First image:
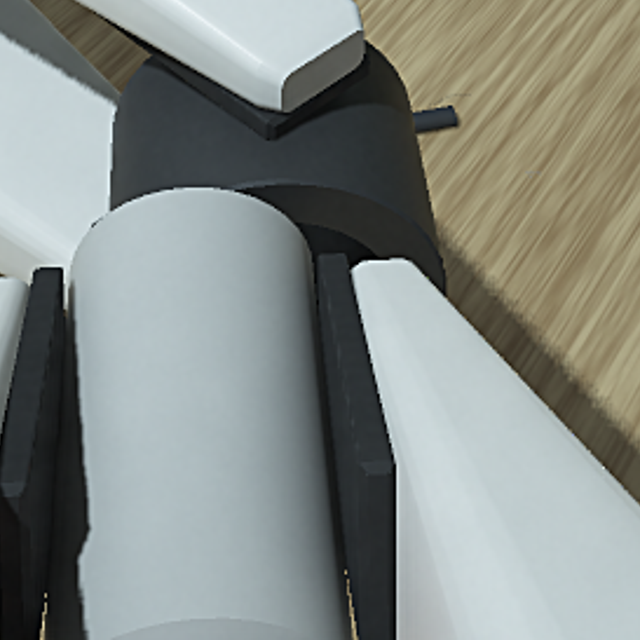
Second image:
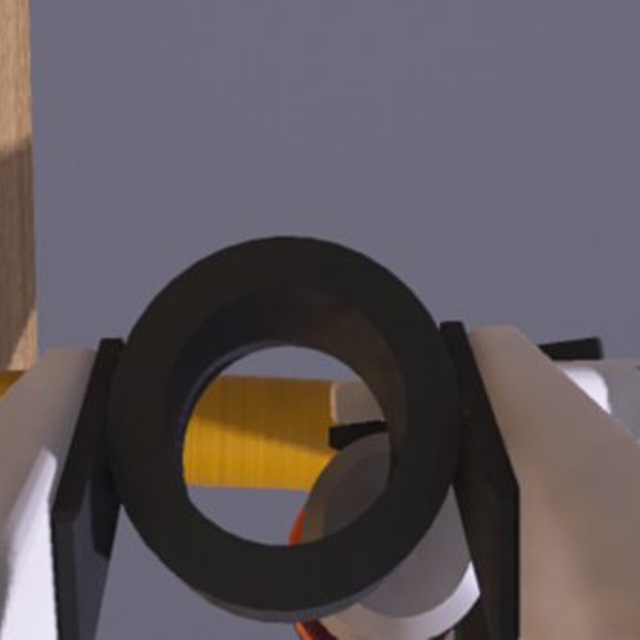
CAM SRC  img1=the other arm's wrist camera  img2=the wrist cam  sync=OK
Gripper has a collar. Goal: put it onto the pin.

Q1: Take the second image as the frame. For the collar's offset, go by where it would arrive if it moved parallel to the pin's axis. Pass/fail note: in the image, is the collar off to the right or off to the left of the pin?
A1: Off to the left
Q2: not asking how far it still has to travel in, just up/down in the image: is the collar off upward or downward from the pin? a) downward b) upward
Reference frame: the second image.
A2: b
